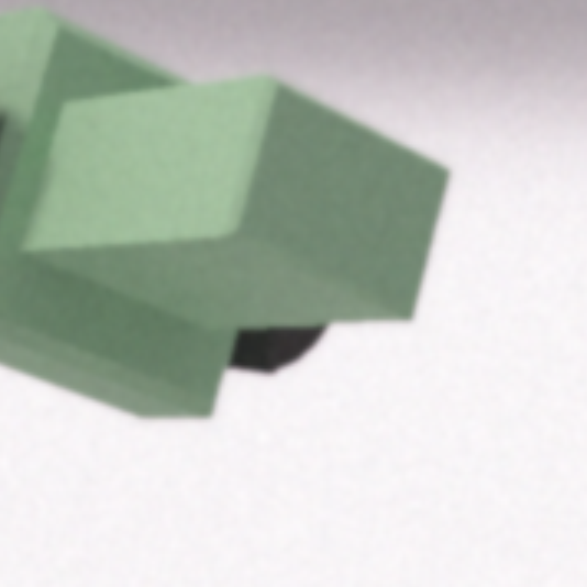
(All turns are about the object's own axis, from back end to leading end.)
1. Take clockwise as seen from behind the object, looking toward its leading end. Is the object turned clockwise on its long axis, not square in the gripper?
no
